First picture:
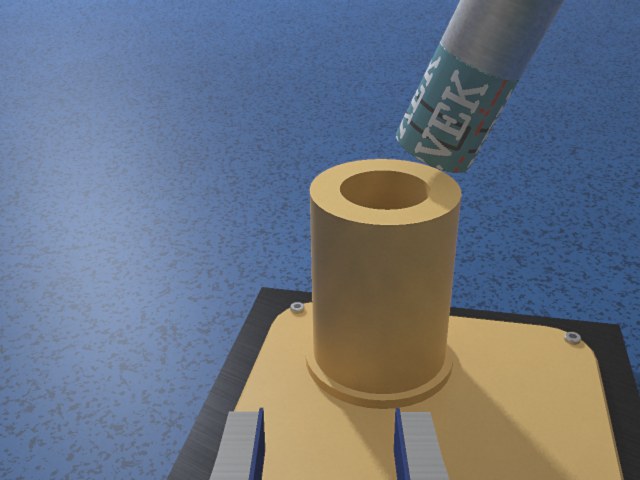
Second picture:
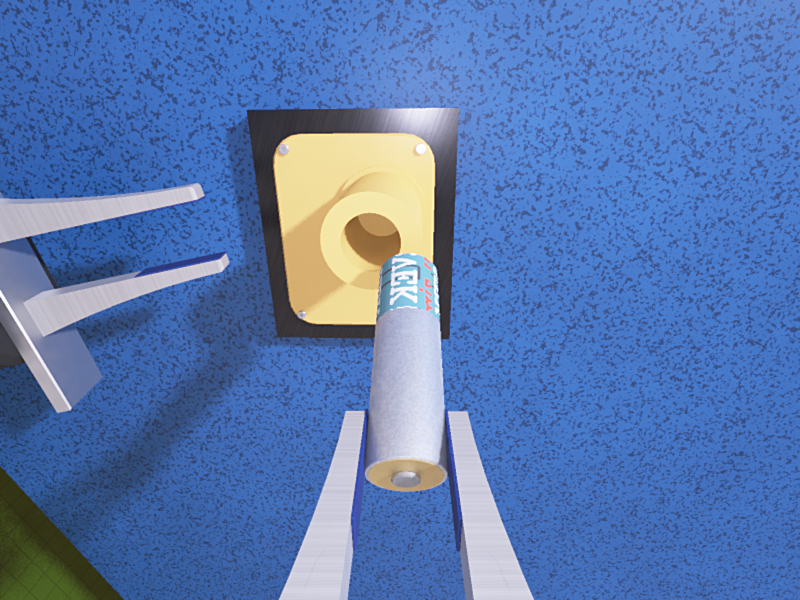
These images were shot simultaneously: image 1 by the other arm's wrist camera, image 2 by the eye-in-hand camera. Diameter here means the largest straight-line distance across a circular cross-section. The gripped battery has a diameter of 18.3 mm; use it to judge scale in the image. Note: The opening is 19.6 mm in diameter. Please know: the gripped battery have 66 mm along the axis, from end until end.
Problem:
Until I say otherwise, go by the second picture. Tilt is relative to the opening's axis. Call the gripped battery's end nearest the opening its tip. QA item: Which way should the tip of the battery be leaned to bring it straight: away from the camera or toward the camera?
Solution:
The tip should be leaned 21° away from the camera.

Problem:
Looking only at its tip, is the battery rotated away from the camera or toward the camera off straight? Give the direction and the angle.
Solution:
Toward the camera, 21°

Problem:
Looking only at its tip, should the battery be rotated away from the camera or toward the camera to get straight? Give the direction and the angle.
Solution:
Away from the camera, 21°

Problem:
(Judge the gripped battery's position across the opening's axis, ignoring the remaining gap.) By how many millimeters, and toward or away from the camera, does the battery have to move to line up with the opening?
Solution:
6.4 mm toward the camera.

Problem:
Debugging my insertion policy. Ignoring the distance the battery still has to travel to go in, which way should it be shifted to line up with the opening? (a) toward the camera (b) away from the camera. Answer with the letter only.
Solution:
a

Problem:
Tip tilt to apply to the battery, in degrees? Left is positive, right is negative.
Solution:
-5°

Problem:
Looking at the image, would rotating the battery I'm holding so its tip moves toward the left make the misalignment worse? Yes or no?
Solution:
Yes

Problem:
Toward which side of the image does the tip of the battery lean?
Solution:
Left

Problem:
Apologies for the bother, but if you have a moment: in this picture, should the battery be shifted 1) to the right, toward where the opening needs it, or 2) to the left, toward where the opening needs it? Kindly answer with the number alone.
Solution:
2

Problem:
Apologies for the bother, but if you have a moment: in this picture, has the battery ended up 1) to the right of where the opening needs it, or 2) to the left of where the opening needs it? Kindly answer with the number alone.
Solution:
1
